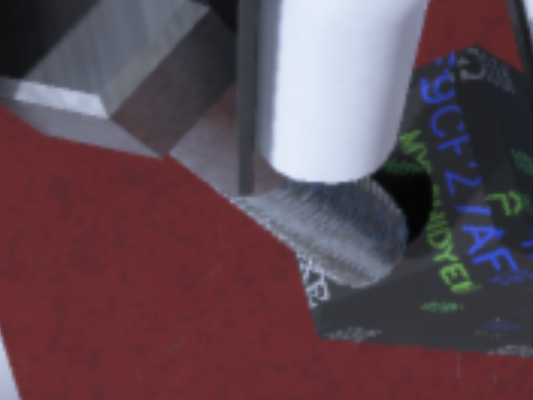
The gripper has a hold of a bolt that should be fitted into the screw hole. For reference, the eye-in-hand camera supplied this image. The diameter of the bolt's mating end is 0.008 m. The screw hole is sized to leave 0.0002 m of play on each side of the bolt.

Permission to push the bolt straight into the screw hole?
Not yet. Tilt the bolt's tail end 10.1 degrees toward the bottom of the picture and 5.2 degrees away from the viewer, pivoting on its leading end. Shift the bolt 4 mm toward the top of the picture and 1 mm away from the viewer. Then push it straight in.
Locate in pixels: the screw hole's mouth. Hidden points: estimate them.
(386,200)
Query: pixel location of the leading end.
(361,240)
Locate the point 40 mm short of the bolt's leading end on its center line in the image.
(176,73)
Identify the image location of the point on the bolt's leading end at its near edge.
(405,252)
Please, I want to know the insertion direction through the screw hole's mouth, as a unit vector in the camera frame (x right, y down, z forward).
[0.45, 0.01, 0.89]
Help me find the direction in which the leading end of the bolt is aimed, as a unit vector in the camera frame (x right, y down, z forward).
[0.32, 0.15, 0.93]
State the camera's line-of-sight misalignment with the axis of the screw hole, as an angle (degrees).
23.4 degrees
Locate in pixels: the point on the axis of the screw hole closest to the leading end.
(357,192)
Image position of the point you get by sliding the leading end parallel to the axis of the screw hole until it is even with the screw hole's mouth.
(389,246)
